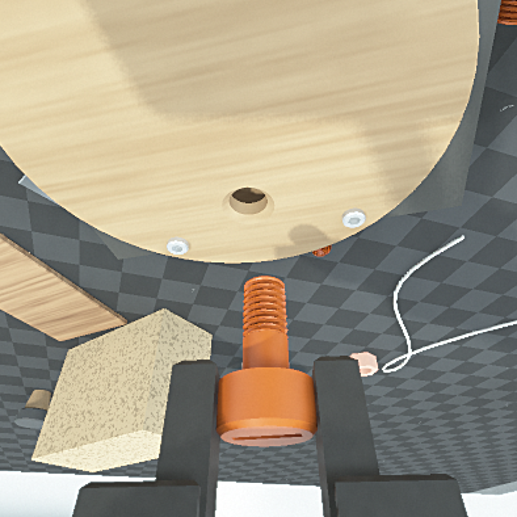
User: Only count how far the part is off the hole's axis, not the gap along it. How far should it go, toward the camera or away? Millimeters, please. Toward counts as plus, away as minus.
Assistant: -1 mm
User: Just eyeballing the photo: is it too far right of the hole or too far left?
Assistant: It's too far right.
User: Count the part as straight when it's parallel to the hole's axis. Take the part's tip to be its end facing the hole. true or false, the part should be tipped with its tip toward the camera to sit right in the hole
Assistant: false
